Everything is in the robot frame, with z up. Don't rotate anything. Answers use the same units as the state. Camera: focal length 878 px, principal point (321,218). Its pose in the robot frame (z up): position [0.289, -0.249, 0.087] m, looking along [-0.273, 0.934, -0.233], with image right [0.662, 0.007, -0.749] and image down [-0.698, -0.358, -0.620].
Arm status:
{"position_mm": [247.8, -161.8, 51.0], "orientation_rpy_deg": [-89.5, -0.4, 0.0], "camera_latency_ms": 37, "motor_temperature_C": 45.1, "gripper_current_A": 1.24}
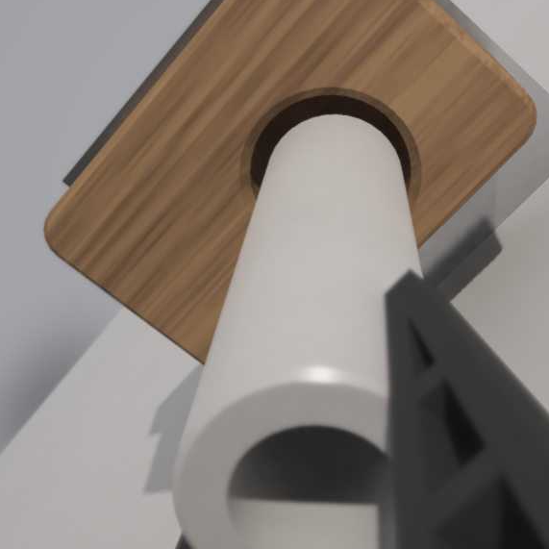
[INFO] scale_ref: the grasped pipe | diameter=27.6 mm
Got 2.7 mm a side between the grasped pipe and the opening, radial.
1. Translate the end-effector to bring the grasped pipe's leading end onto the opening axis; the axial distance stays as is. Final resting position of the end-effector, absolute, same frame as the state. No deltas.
[247.8, -161.8, 52.1]
